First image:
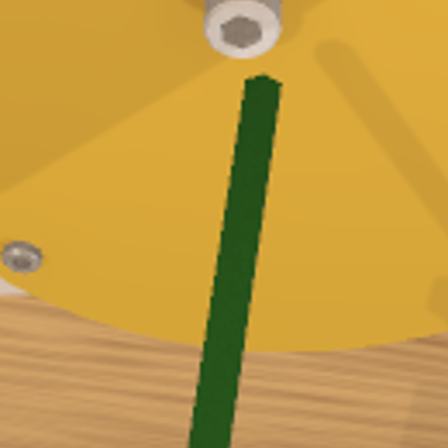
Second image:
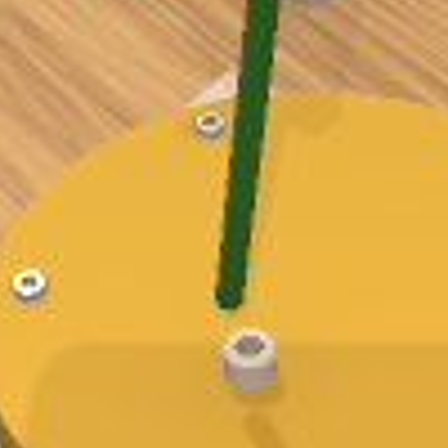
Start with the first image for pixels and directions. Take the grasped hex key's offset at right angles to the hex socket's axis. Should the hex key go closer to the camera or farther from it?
Farther
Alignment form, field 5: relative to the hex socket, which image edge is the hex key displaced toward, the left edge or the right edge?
Right edge
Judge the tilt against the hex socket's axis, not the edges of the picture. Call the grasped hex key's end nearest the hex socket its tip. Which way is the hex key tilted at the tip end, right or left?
Right
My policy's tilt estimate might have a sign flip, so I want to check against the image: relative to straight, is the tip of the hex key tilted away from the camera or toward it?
The tip is tilted toward the camera.
